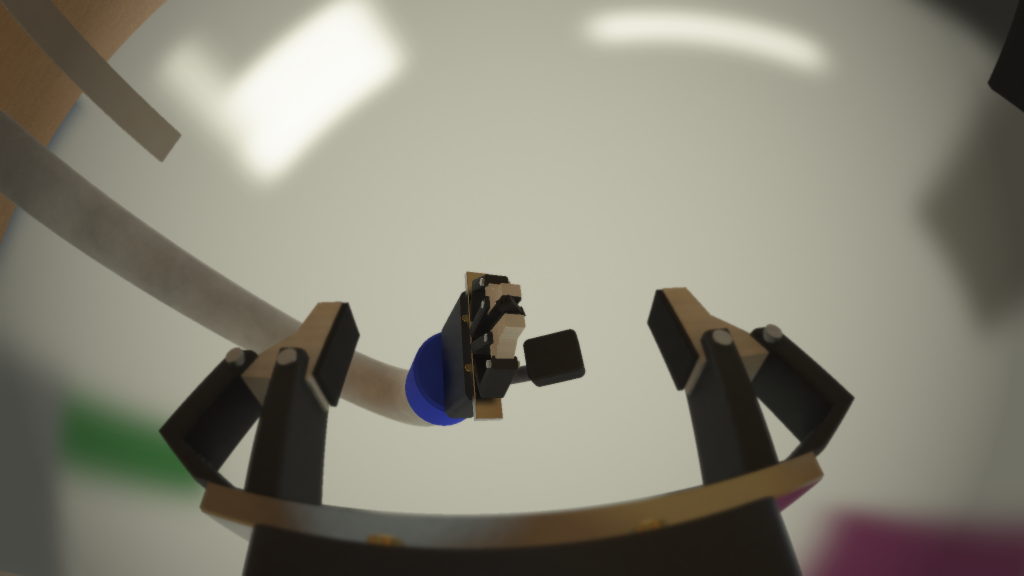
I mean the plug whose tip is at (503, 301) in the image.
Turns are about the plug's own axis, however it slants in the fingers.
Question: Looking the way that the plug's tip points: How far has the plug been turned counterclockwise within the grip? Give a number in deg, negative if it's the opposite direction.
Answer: -14
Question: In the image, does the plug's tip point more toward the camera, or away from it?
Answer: Toward
